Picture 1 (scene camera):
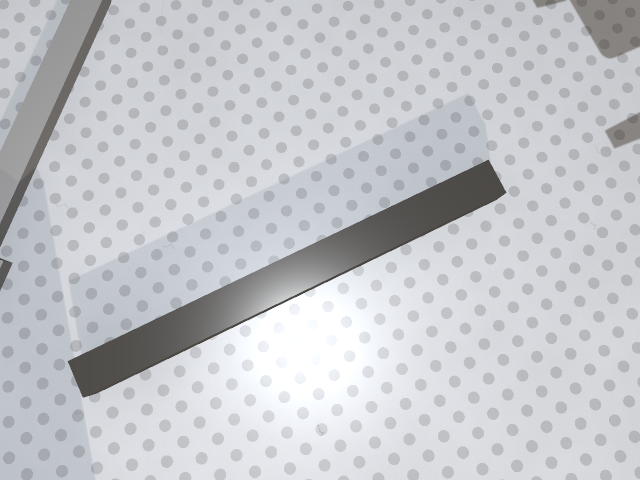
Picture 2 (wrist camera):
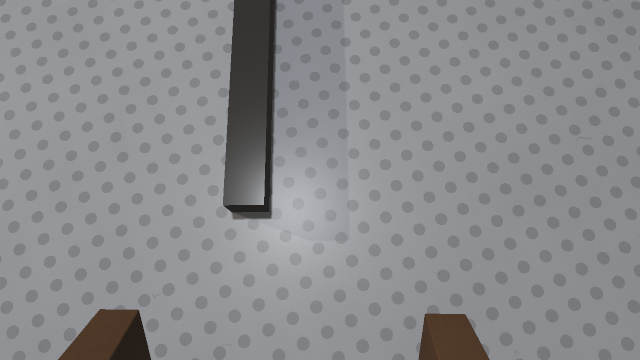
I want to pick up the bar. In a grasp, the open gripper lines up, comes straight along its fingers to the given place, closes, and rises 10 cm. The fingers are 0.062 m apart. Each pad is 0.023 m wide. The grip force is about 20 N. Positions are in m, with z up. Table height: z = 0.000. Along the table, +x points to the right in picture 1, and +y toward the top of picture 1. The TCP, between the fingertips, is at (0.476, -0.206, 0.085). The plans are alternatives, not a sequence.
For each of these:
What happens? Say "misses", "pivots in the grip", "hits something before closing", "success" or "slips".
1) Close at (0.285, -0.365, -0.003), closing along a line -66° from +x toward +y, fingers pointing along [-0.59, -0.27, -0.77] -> hits something before closing
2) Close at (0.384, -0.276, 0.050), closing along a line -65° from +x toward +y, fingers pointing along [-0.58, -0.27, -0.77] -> misses
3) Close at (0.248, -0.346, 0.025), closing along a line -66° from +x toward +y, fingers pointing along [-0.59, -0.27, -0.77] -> misses
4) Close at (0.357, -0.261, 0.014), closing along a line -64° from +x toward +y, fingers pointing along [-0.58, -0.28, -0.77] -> hits something before closing
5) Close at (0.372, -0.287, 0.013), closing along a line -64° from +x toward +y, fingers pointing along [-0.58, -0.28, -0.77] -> success
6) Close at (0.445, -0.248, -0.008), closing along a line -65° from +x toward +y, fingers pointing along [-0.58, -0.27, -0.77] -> hits something before closing
